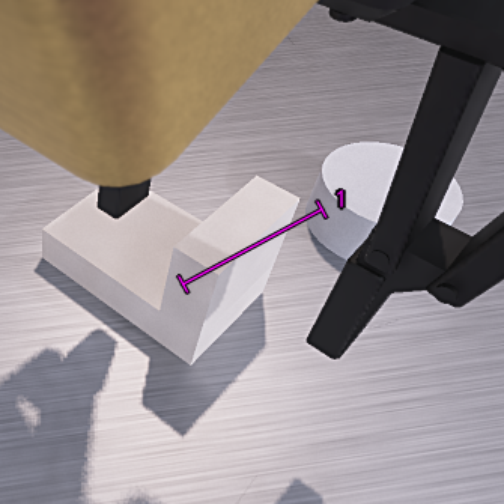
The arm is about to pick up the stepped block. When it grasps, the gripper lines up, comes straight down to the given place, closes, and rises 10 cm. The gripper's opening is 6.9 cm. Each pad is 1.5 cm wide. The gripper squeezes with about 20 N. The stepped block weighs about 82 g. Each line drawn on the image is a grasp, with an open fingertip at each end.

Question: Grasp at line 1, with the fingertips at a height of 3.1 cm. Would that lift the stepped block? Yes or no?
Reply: No
